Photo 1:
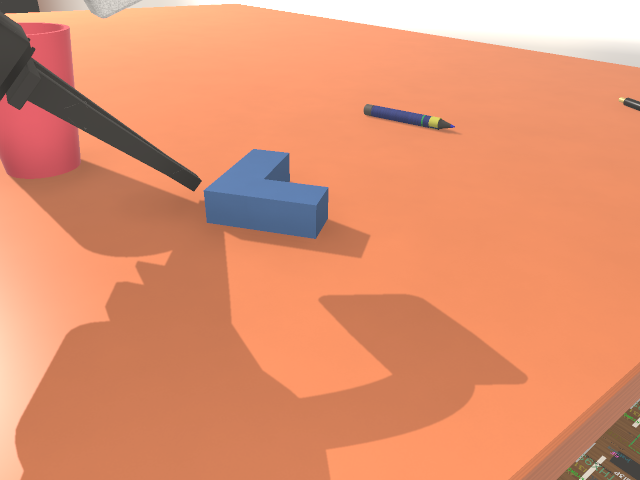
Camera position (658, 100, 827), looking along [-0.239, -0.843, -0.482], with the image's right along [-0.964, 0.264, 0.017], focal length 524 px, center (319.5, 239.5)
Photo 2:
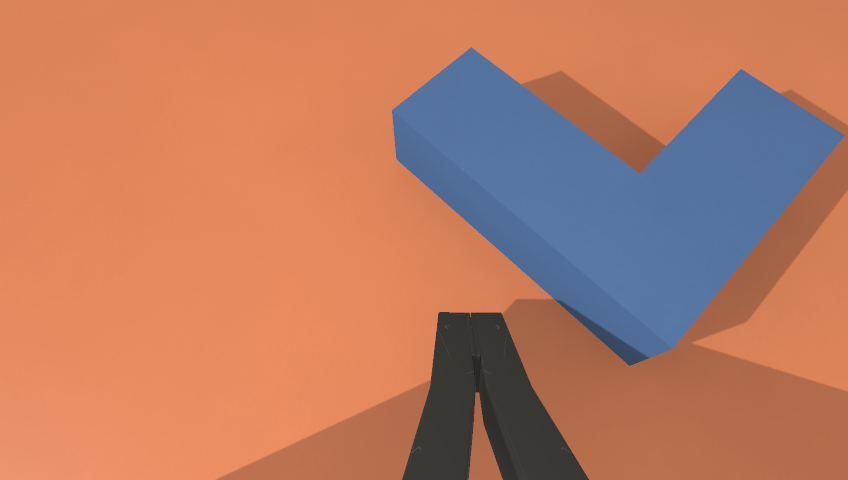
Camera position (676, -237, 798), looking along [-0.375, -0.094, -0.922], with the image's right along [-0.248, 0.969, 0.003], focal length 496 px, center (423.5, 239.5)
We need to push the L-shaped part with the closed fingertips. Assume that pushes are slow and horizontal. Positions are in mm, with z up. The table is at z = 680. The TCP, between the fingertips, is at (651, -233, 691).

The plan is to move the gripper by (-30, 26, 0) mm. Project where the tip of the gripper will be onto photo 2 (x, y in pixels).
(604, 233)

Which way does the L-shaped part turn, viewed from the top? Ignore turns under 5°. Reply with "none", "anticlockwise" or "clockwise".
anticlockwise

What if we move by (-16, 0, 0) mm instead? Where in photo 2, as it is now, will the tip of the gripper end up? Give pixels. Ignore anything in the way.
(483, 264)

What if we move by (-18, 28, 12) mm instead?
(628, 264)

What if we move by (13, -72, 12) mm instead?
(102, 288)

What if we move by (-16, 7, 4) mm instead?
(517, 263)

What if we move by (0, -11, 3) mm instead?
(419, 314)

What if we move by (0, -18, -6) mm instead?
(390, 315)
